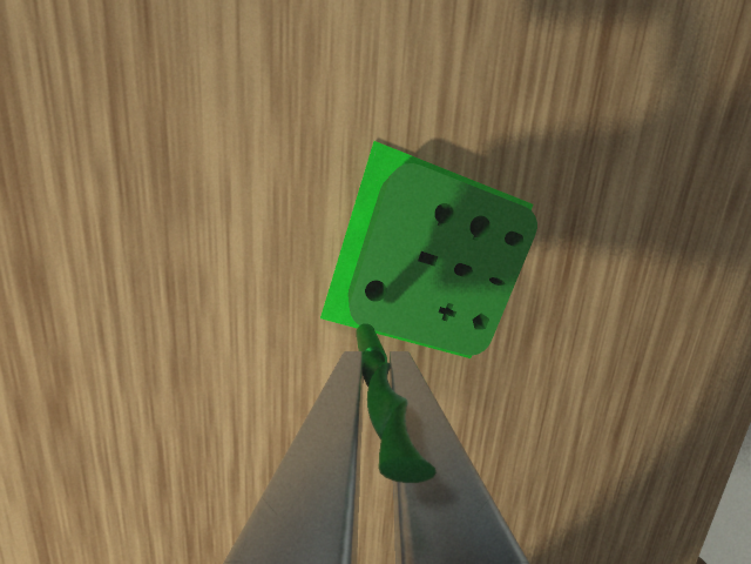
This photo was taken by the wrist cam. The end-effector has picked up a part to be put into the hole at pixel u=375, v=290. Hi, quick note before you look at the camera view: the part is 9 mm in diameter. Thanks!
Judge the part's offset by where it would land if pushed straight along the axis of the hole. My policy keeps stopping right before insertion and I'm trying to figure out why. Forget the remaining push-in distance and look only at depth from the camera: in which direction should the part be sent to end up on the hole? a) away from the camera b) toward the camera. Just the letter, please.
b

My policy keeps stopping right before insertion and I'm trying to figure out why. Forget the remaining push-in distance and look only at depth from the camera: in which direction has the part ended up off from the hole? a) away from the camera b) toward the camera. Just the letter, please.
a

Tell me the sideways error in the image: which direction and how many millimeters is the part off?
Left, 12 mm

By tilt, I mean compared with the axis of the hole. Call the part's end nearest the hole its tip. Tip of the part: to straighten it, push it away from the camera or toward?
Toward
